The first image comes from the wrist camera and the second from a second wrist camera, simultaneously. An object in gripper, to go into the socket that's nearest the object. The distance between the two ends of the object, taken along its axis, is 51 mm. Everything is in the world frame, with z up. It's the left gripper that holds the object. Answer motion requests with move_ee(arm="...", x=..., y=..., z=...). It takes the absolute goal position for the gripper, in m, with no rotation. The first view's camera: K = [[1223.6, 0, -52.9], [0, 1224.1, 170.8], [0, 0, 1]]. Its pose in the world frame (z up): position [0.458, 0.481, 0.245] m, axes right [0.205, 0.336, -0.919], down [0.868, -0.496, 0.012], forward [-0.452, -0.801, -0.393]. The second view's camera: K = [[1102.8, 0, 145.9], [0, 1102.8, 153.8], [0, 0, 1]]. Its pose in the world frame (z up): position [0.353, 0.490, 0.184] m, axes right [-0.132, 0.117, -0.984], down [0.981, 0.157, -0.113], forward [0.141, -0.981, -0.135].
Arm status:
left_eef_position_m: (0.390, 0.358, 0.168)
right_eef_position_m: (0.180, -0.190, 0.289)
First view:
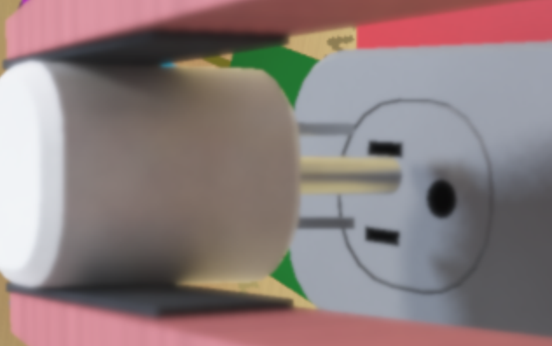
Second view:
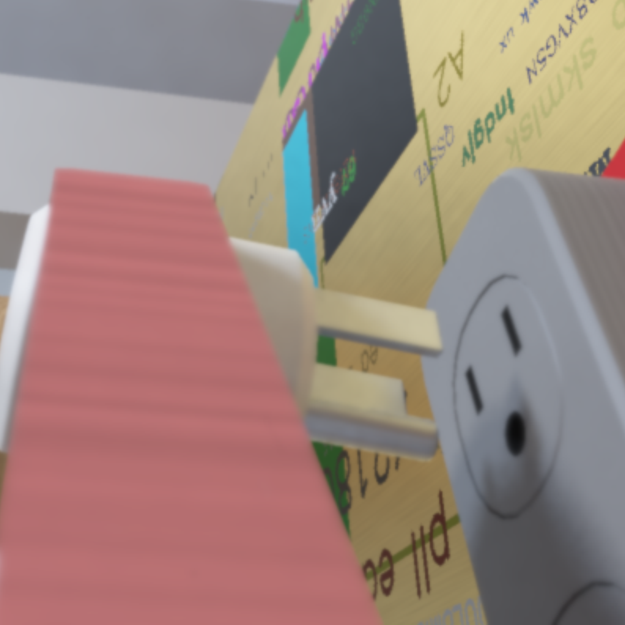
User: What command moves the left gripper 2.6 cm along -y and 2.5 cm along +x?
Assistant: move_ee(arm="left", x=0.415, y=0.332, z=0.168)
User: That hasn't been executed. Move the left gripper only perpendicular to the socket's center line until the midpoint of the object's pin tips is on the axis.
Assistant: move_ee(arm="left", x=0.390, y=0.352, z=0.168)
